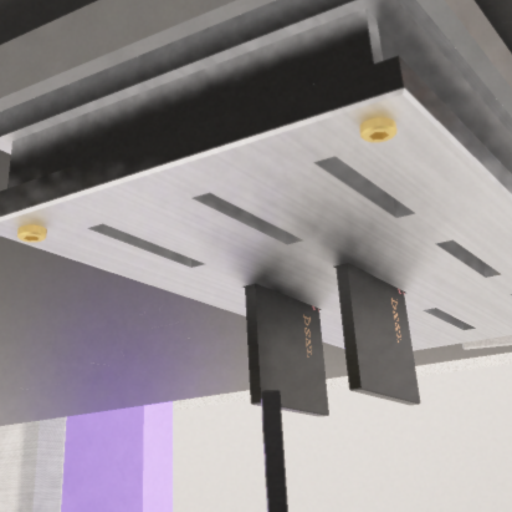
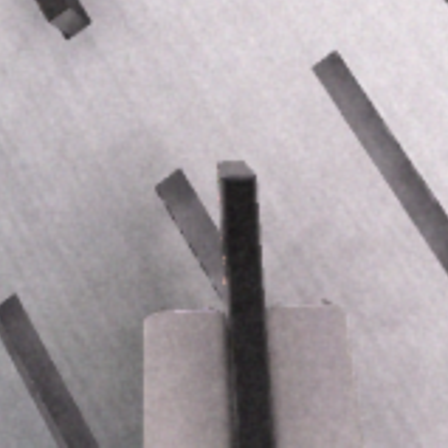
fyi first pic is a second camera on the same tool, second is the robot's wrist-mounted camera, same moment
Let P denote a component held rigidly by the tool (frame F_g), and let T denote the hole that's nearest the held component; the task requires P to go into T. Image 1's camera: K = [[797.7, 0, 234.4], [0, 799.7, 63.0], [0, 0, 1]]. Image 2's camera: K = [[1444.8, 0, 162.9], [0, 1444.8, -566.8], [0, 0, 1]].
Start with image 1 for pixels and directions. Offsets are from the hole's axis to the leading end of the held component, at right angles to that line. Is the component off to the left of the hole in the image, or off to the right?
It's off to the right.
